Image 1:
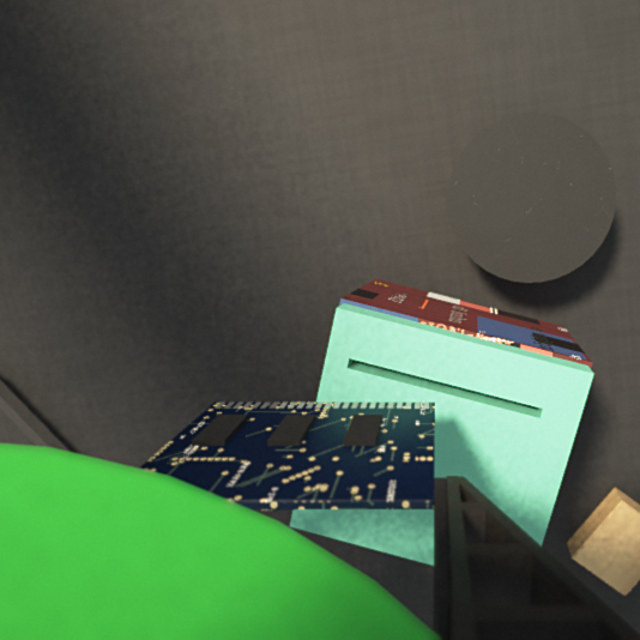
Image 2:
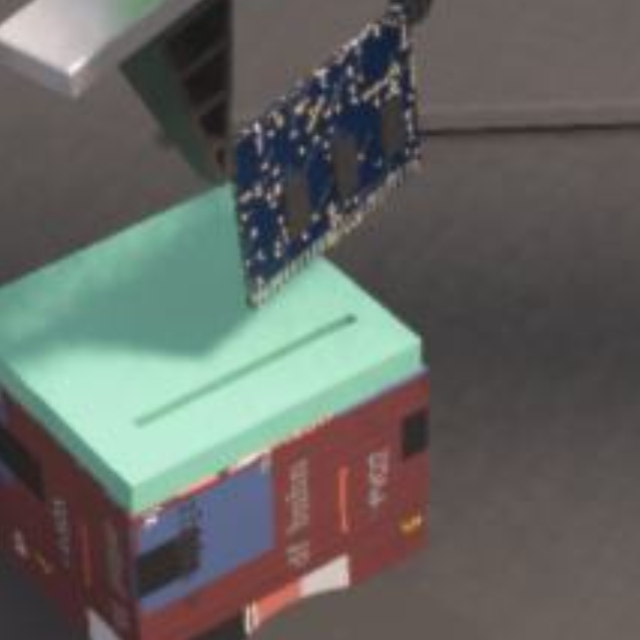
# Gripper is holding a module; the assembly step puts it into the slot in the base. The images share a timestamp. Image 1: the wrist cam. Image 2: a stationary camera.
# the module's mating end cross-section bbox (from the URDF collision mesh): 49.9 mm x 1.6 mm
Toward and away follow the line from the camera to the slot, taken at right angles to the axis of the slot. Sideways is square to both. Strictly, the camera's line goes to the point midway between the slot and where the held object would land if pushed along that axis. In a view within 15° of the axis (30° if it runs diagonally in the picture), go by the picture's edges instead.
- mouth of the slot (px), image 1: (444, 388)
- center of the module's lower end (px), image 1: (325, 405)
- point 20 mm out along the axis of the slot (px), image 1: (438, 417)
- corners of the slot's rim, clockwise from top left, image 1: (349, 358), (542, 408), (540, 418), (346, 368)
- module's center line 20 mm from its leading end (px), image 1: (303, 444)
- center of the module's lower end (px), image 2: (336, 237)
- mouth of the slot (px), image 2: (246, 369)
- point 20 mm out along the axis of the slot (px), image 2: (243, 288)
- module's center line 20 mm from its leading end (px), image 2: (328, 157)
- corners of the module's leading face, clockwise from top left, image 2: (249, 308), (412, 166), (419, 169), (256, 311)
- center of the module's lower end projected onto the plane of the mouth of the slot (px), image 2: (337, 301)
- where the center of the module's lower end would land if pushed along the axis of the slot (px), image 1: (343, 383)

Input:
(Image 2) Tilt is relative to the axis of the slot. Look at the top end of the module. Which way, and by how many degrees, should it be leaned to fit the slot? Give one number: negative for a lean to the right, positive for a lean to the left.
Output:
-4°

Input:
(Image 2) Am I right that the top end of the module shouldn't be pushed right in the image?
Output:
No

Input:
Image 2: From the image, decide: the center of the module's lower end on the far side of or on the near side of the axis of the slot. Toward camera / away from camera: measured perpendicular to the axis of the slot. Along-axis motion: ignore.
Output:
far side

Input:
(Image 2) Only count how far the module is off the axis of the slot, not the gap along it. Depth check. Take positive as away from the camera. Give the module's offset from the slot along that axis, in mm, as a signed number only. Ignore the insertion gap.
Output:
+19.2

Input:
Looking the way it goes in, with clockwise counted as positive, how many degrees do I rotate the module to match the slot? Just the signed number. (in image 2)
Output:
+14

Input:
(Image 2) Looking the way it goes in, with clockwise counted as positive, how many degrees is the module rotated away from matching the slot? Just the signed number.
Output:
-14

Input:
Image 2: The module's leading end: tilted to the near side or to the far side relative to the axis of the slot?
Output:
far side

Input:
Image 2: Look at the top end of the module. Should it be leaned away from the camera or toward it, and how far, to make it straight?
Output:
Away from the camera, 3 degrees

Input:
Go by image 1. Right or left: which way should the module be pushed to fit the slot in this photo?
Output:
It should be pushed to the right.
